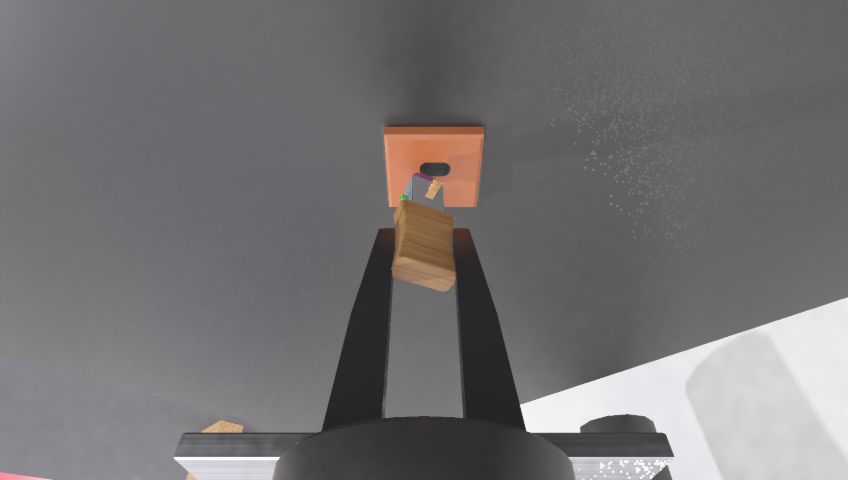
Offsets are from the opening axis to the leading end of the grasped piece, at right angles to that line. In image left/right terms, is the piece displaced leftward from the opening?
Yes
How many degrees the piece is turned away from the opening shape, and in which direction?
24.5° clockwise
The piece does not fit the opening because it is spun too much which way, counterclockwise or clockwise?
clockwise
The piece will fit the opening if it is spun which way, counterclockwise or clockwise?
counterclockwise
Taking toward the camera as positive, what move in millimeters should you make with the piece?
3 mm
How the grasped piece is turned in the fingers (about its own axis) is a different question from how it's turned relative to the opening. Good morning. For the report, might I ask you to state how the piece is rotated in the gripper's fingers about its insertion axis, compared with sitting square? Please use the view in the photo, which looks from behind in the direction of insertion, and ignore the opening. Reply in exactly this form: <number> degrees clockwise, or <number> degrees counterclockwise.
24.5 degrees clockwise
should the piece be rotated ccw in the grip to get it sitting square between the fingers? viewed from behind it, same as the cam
yes
